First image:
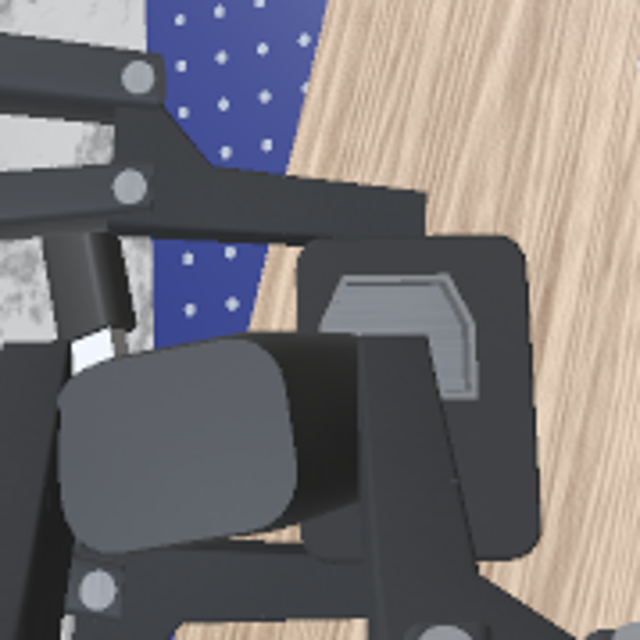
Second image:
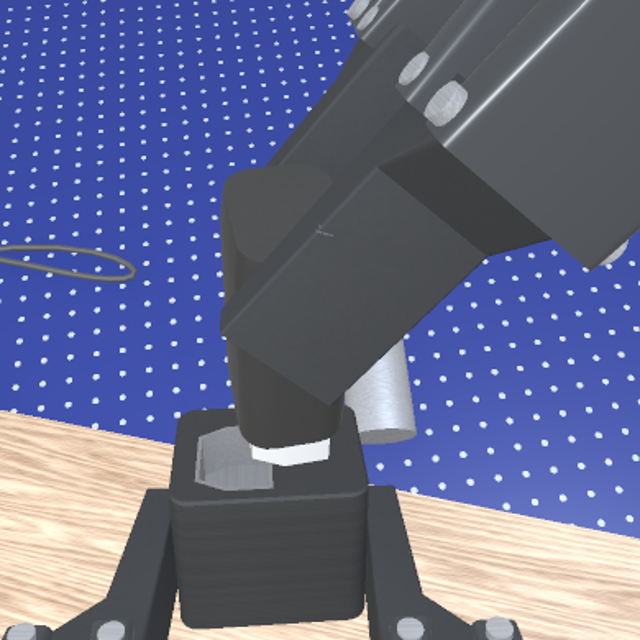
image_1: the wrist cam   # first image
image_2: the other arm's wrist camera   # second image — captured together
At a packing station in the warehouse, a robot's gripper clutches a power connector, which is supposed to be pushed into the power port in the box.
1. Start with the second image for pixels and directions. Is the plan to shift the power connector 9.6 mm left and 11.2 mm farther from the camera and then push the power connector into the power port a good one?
No. Swing the power connector's tail end 15.4 deg farther from the camera, pivoting on its tip. Turn it 8.5 deg clockwise, as seen from its tail end. Then make that move, and slide it straight in.
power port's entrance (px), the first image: (397, 337)
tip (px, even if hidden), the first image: (314, 421)
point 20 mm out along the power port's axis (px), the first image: (406, 332)
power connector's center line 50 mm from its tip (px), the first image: (173, 444)
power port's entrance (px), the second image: (234, 456)
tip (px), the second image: (282, 425)
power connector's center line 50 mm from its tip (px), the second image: (286, 211)
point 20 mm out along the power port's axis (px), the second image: (229, 375)
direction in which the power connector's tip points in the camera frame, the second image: [-0.03, 0.77, 0.64]
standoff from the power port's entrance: 15.8 mm
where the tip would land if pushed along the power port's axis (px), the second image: (283, 491)
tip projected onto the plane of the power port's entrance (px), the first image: (313, 419)
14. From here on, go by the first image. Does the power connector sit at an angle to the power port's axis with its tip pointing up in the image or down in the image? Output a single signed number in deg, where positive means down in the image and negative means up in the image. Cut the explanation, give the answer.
-1.3
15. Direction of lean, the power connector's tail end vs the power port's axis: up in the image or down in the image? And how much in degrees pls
down, 1.3 deg
